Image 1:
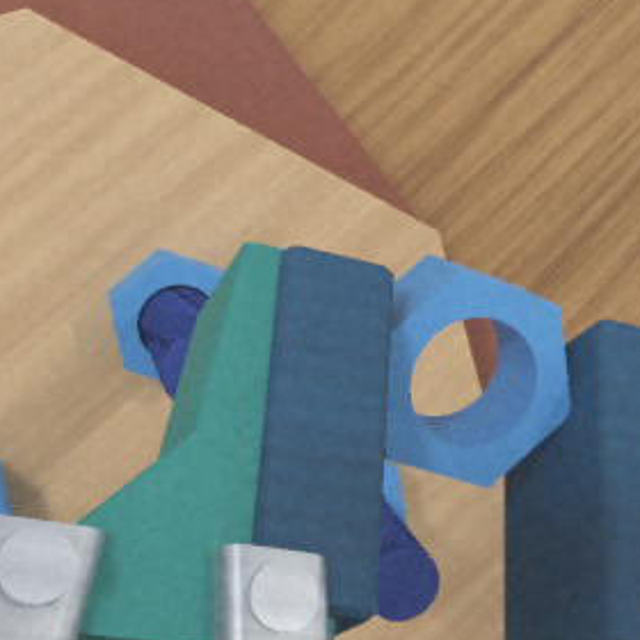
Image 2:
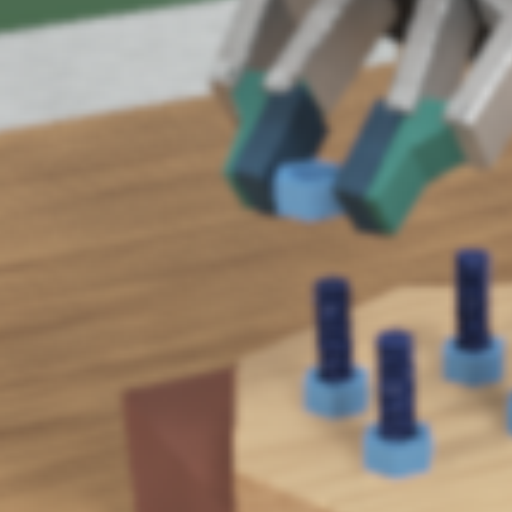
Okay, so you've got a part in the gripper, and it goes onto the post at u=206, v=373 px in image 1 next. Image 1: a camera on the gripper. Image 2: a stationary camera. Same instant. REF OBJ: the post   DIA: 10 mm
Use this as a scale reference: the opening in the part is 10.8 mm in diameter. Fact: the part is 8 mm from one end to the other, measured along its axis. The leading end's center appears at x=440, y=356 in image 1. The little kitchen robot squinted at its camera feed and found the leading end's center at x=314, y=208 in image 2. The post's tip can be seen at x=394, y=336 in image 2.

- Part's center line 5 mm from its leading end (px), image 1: x=460, y=371
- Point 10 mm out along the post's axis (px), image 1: x=219, y=397
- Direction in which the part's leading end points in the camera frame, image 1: [-0.32, -0.22, 0.92]
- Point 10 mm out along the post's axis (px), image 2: x=393, y=298
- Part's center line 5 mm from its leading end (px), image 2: x=313, y=187
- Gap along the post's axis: 35.7 mm
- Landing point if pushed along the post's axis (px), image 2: x=321, y=347
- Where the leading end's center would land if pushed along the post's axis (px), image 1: x=340, y=283
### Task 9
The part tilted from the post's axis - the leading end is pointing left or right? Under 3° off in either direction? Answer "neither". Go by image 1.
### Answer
neither
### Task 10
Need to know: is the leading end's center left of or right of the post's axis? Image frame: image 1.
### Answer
Right
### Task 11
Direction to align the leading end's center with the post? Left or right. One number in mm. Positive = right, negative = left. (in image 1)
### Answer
-15.7
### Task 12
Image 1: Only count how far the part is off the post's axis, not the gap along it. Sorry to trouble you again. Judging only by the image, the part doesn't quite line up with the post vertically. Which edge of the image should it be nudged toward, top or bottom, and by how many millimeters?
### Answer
Bottom, 9.4 mm
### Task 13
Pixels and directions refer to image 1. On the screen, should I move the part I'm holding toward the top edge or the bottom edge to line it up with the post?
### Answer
bottom
